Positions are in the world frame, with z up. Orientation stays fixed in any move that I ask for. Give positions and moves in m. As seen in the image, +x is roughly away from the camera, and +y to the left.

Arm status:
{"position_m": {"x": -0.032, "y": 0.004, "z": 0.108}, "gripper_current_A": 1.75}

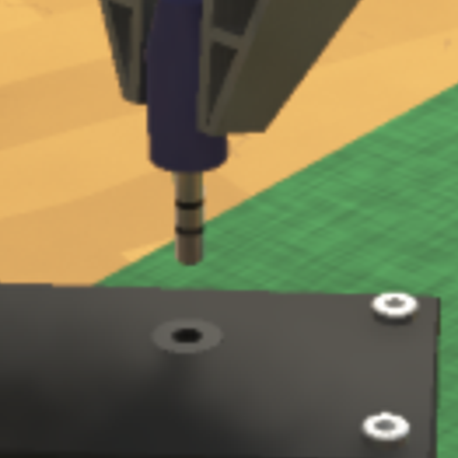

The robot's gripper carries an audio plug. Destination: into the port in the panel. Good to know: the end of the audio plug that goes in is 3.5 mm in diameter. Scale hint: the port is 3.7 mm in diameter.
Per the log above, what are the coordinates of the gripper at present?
{"x": -0.032, "y": 0.004, "z": 0.108}
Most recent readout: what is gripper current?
1.75 A
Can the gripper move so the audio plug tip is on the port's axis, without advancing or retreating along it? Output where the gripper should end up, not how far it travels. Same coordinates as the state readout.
{"x": -0.033, "y": 0.005, "z": 0.108}
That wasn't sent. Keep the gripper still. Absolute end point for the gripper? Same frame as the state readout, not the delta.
{"x": -0.032, "y": 0.004, "z": 0.108}
